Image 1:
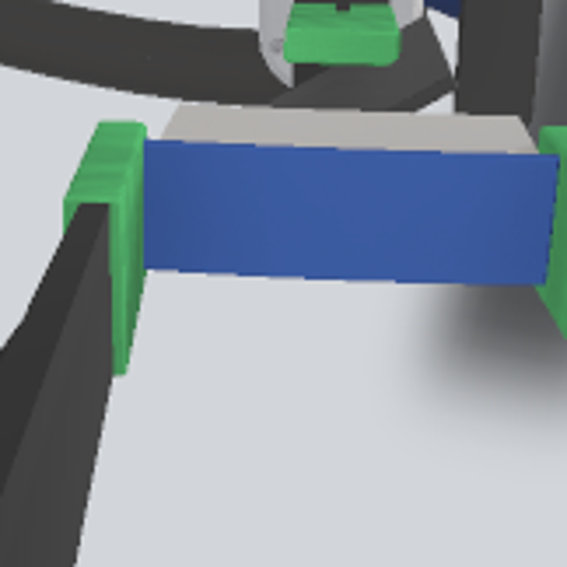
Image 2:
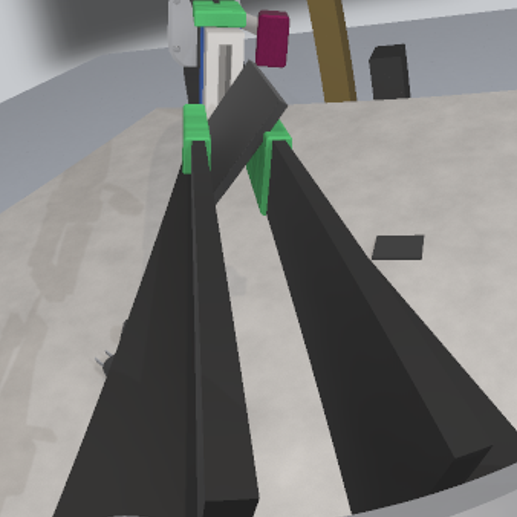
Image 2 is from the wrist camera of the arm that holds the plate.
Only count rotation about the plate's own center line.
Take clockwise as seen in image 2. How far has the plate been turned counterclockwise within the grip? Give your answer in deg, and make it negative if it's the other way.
-32
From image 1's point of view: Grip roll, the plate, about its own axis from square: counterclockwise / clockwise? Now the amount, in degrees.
counterclockwise, 32°
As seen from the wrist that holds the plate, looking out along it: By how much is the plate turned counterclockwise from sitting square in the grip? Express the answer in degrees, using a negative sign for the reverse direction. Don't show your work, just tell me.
-32
